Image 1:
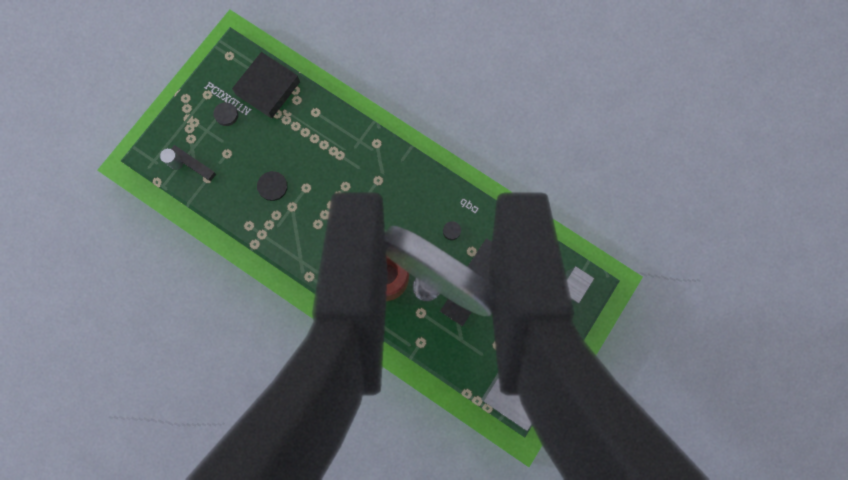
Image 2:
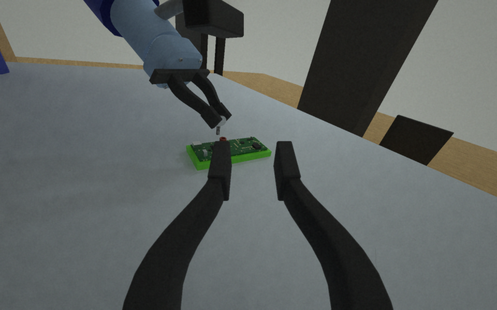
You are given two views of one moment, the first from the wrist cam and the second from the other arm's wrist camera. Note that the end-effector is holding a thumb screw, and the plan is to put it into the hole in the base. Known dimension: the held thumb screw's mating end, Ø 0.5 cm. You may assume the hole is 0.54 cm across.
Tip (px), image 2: (217, 134)
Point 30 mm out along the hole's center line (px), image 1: (378, 241)
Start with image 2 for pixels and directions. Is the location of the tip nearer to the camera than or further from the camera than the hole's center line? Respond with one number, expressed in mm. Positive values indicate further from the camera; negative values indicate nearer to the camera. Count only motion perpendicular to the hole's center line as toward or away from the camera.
-5
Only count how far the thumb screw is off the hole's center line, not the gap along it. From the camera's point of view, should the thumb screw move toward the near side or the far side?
Toward the far side.
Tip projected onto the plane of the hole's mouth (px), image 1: (425, 292)
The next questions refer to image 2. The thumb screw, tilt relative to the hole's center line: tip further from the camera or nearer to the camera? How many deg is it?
3° further
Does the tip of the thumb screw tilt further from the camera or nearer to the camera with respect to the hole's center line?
Further
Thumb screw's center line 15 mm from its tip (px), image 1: (435, 276)
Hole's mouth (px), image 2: (223, 138)
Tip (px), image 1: (426, 287)
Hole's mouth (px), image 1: (384, 270)
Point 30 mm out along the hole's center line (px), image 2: (225, 117)
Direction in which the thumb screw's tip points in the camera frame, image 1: [-0.09, 0.20, 0.98]
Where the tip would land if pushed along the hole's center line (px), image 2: (217, 139)
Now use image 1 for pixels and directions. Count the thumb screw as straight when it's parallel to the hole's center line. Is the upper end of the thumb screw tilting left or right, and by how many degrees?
Right, 3 degrees
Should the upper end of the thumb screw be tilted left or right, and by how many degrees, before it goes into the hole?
Left, 3 degrees
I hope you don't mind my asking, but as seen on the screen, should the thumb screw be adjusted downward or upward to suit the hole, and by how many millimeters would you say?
Upward, 4 mm
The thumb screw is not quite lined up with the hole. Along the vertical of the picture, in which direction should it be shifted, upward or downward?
Upward
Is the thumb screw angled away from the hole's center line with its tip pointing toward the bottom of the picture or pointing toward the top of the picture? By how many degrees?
0°
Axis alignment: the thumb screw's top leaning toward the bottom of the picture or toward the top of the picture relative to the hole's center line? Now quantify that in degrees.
0°
